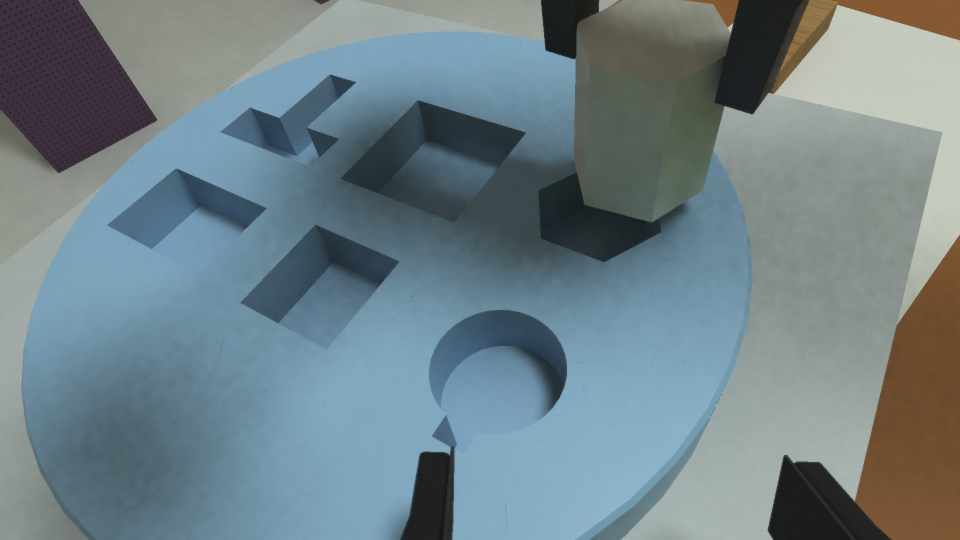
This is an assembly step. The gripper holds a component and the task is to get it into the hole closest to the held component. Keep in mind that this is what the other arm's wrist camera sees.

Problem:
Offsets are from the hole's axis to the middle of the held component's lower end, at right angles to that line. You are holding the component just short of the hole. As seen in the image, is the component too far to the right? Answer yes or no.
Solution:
Yes

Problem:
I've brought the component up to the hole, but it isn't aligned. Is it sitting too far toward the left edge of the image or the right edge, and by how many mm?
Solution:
The right edge, 10.9 mm

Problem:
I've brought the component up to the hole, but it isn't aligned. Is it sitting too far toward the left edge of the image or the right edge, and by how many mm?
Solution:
The right edge, 10.9 mm

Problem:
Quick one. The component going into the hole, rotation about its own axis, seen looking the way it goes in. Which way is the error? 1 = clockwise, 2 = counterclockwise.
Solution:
2

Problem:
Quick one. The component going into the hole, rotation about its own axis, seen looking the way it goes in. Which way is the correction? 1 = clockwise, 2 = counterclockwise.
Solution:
1

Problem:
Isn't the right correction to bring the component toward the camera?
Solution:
Yes
